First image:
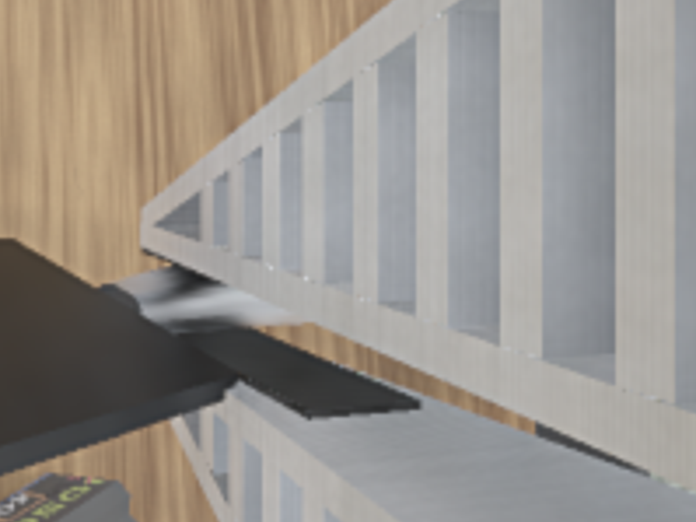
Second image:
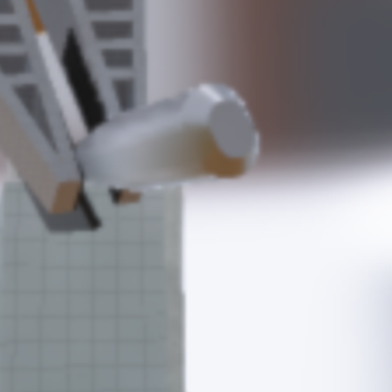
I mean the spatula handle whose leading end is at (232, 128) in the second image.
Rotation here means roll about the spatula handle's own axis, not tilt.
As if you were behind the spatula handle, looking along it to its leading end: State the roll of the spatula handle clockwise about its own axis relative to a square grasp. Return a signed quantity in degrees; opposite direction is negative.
20

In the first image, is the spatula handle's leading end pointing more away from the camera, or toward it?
away

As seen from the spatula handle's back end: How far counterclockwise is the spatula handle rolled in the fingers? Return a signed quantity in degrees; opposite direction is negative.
-20
